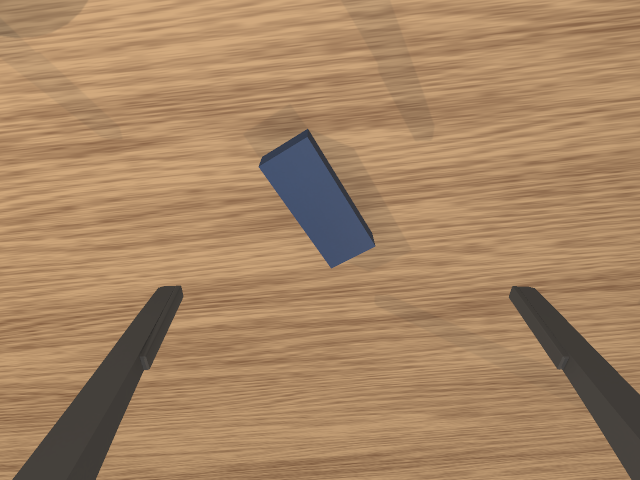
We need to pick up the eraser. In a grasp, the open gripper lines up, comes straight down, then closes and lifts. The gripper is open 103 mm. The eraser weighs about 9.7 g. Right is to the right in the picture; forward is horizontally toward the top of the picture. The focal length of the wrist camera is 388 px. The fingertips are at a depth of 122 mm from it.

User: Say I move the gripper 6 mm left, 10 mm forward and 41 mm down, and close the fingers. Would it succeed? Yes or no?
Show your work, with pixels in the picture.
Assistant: Open fingertips: (193, 205) and (456, 206)
Their height above the table: 7 mm
Way in: clear.
The fingers overlap it by 5 mm from their tips.
Width at the pads: 26 mm
Once gripped, the pads press on it about 20° from head-on.
Weight: about 9.7 g
Center of mass: (320, 202), 1 mm horizontally from the middle of where it's gripped
The pads can hold that.
Answer: Yes

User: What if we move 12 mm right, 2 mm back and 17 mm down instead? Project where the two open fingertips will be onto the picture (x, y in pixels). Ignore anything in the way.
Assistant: (232, 265) and (520, 266)

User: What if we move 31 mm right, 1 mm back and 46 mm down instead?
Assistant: (289, 223) and (534, 224)
